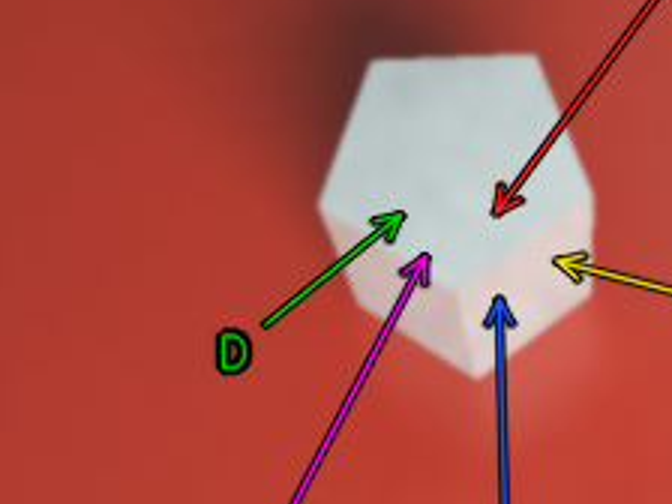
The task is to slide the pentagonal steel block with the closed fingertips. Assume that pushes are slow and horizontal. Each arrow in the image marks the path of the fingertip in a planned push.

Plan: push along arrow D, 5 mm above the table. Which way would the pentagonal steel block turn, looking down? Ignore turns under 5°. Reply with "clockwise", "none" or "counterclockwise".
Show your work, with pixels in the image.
The push goes from (265, 324) to (400, 215).
In the image, it goes mostly right.
The center of mass is at (465, 215). Projected to the push's height, it's at (472, 253).
The push's line passes above the center of mass.
Pushing right, above the center of mass, turns it clockwise.
Answer: clockwise
